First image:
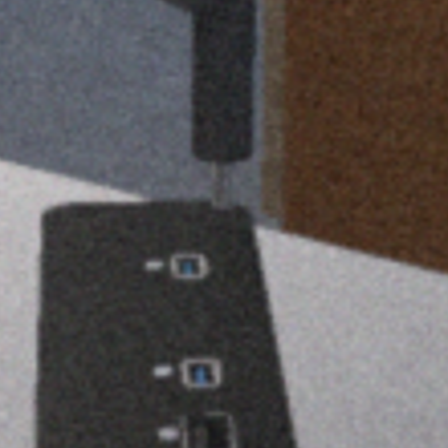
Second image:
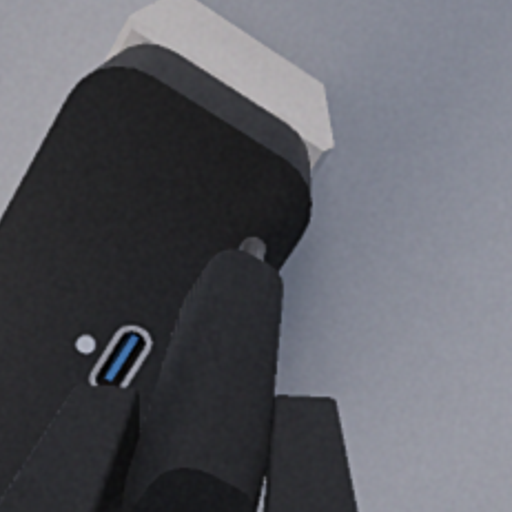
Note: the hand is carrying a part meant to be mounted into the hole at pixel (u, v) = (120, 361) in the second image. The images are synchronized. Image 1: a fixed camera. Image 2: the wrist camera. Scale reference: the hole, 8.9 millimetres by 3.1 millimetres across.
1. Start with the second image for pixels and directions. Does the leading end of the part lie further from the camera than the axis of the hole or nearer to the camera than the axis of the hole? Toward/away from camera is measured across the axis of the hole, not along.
nearer
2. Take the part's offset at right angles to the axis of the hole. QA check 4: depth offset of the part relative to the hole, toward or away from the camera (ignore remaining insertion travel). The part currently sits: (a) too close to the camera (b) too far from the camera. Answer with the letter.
a
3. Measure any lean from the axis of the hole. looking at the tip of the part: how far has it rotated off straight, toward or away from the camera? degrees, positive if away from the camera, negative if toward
-3.3°
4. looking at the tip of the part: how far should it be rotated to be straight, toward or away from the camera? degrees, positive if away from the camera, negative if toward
+3.3°
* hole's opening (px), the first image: [188, 266]
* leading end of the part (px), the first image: [221, 201]
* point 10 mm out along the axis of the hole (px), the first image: [188, 190]
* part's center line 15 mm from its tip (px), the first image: [222, 92]
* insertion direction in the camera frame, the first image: [0.00, 0.92, 0.38]
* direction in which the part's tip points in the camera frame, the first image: [-0.01, 0.90, 0.44]
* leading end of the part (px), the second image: [239, 267]
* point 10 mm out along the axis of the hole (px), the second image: [101, 407]
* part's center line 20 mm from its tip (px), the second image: [218, 366]
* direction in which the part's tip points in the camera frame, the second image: [-0.02, -0.43, 0.90]
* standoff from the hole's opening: 3.2 mm
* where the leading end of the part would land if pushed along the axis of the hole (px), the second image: [240, 256]
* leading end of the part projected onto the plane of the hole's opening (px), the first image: [221, 224]
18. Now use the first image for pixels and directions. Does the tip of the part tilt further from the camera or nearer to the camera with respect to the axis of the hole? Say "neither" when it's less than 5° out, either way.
neither
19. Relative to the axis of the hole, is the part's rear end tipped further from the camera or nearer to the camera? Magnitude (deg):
nearer, 3.3°
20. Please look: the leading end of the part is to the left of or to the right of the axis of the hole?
right
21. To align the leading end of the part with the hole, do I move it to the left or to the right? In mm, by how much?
left, 4.2 mm
